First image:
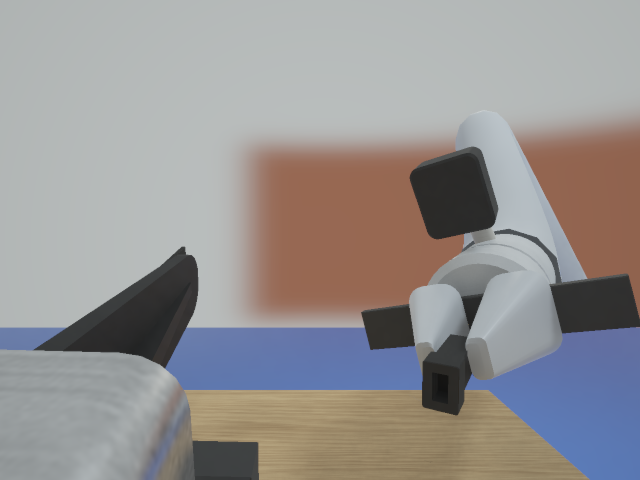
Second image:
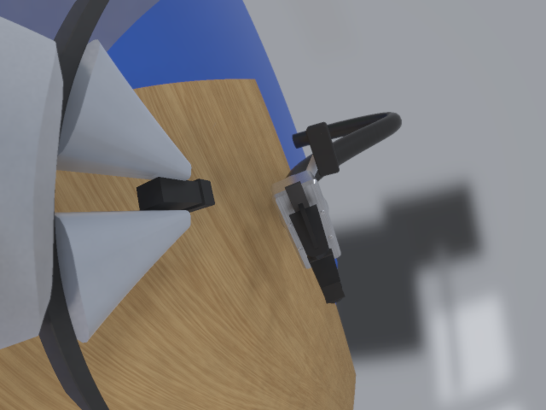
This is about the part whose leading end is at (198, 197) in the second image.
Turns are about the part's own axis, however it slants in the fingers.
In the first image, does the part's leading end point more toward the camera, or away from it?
toward

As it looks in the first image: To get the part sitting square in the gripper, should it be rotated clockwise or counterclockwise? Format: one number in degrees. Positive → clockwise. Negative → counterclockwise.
-14.8

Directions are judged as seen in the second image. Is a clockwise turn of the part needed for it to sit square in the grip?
yes
